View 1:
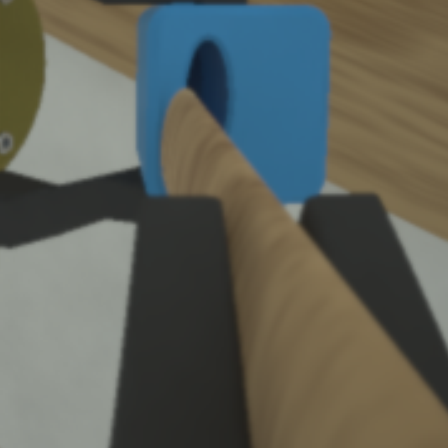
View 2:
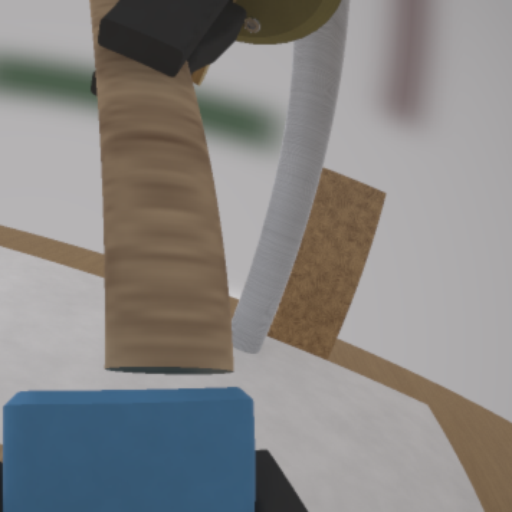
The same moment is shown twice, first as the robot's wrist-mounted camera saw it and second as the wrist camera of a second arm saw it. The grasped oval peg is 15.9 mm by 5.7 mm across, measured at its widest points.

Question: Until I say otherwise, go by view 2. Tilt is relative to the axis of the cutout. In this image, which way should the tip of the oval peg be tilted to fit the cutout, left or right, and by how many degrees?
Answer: Right, 2 degrees

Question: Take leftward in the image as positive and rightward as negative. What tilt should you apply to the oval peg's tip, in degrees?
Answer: -2°

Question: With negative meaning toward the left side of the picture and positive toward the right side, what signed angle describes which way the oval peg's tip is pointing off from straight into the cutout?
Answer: -2°

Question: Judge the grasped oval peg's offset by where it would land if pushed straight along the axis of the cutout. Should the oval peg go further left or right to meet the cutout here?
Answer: left

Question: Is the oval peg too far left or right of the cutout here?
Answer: right

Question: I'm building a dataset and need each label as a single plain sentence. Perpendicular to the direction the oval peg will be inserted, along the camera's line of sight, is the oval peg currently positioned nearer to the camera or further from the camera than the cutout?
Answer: It is positioned nearer to the camera.

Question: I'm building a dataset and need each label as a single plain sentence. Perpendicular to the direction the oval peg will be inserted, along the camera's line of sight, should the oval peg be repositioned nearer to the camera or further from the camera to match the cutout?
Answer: It should be repositioned further from the camera.

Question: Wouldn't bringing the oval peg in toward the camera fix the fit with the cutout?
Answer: No
